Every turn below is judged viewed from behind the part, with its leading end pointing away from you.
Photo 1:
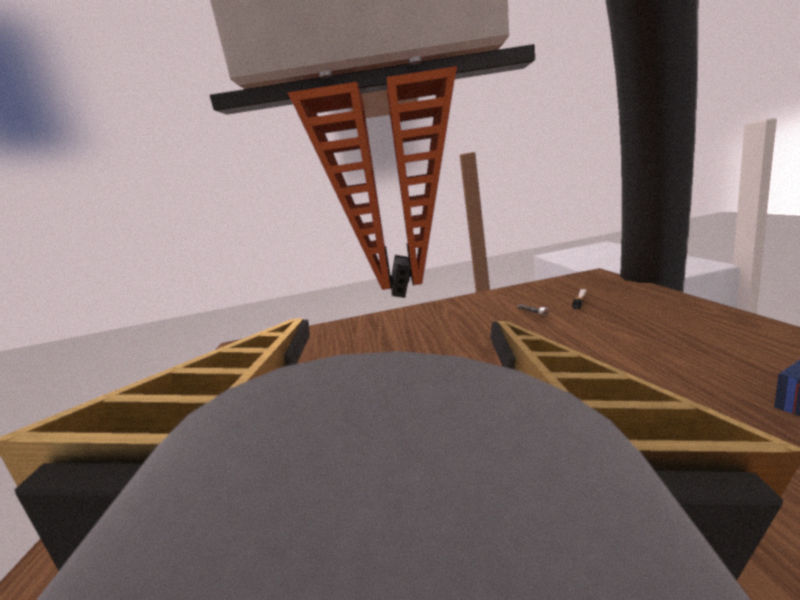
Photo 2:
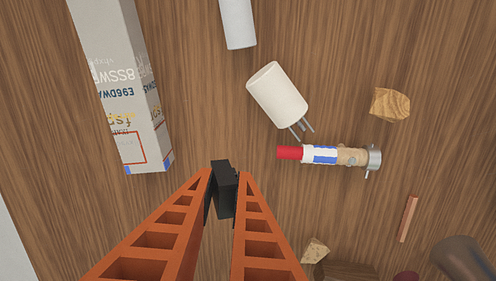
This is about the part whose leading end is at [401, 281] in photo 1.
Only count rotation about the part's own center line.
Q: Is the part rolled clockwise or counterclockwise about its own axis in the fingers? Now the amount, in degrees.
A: Counterclockwise, 18°
